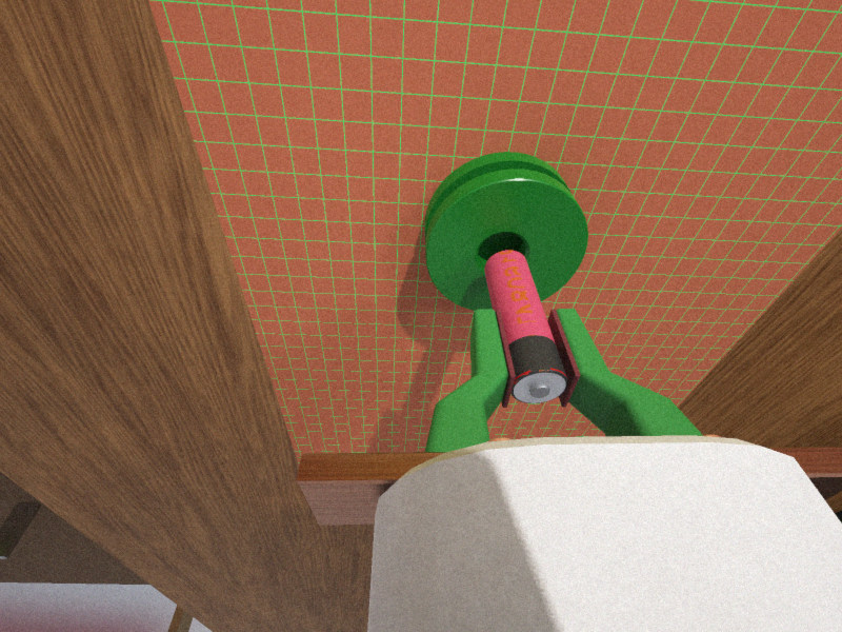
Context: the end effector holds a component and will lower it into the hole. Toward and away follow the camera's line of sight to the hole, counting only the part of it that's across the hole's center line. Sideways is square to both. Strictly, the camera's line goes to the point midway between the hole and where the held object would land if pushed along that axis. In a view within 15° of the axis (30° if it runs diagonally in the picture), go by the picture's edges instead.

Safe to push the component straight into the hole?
Yes. It's lined up and straight, so guide it straight in.
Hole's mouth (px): (502, 255)
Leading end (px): (505, 267)
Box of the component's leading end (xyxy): [484, 249, 526, 283]
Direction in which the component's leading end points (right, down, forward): [-0.02, -0.69, 0.72]
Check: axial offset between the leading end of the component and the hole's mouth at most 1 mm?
No
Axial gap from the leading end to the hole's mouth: 7 mm
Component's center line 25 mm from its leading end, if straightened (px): (519, 318)
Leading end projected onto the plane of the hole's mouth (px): (502, 255)
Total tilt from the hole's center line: 0°
